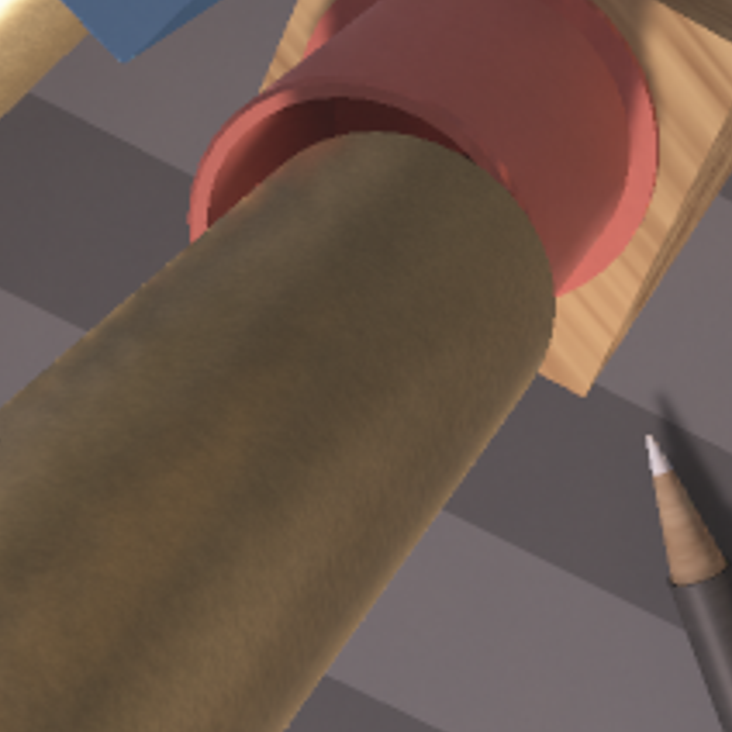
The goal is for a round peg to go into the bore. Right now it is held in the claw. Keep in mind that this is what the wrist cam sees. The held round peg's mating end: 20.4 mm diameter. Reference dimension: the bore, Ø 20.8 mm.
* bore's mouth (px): (362, 251)
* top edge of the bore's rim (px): (339, 97)
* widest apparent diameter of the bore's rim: 327 px
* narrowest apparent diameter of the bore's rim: 279 px
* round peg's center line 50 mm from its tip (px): (106, 608)
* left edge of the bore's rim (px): (208, 249)
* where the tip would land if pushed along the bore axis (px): (432, 250)
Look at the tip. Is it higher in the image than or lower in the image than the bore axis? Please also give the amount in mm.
higher, 0.1 mm
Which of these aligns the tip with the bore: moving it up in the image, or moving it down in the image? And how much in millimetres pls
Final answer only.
down, 0.1 mm
